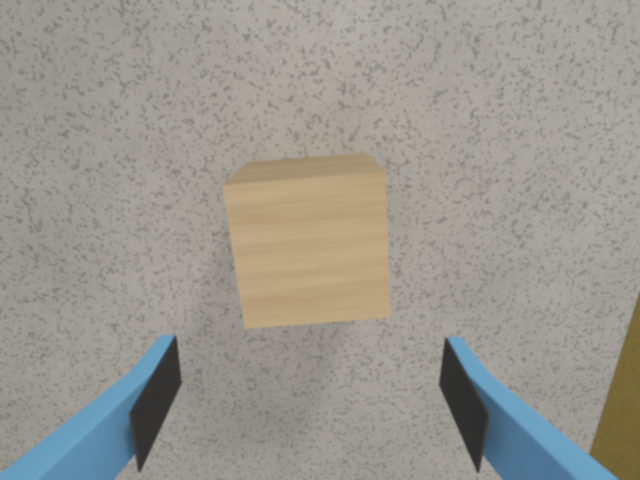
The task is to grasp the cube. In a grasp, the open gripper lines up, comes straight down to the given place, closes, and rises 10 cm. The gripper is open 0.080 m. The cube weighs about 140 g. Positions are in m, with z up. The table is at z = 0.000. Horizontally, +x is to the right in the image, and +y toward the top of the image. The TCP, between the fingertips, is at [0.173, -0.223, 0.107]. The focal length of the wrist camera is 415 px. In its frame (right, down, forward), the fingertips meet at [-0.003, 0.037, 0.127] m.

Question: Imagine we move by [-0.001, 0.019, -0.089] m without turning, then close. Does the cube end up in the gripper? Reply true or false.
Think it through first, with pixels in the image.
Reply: Open fingertips: [229, 219] and [391, 221]
Their height above the table: 0.018 m
Way in: clear.
The fingers overlap it by 0.043 m from their tips.
Width at the pads: 0.062 m
Once gripped, the pads press on it about 5° from head-on.
Weight: about 140 g
Center of mass: [311, 231], 0.002 m horizontally from the middle of where it's gripped
The pads can hold that.
Answer: true

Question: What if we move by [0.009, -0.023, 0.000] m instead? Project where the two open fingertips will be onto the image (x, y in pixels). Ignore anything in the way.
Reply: [215, 421] and [462, 422]

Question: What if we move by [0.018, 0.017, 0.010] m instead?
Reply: [229, 328] and [525, 331]

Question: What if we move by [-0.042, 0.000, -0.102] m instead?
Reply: [159, 247] and [308, 249]

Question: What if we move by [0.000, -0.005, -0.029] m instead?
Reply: [205, 324] and [417, 326]

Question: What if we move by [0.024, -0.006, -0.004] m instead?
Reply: [260, 367] and [509, 368]

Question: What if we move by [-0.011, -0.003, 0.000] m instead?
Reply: [144, 367] and [405, 368]

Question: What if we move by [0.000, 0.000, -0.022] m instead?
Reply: [198, 322] and [423, 324]

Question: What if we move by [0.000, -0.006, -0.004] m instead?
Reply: [185, 367] and [435, 369]
